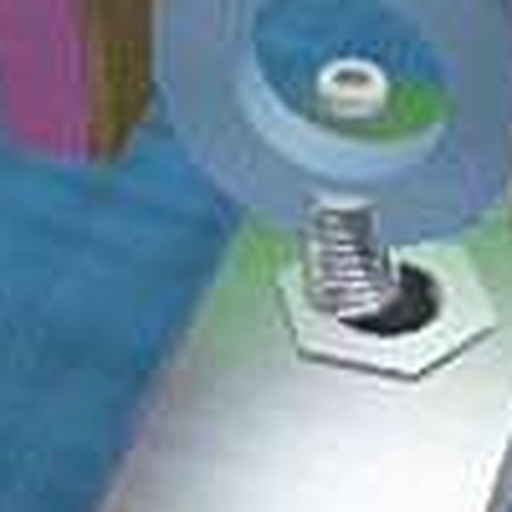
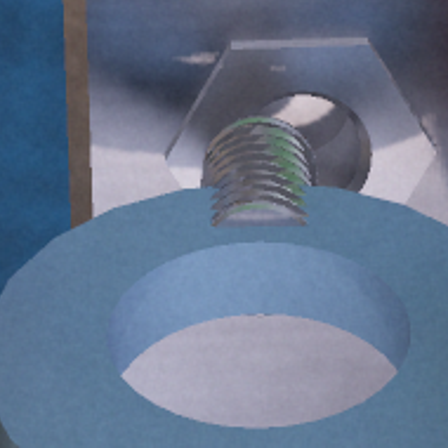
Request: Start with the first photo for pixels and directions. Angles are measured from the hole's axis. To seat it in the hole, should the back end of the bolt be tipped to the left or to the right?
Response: right

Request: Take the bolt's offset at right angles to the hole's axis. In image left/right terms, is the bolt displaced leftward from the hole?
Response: Yes

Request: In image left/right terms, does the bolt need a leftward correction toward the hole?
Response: No

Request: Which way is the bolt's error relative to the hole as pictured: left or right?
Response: Left
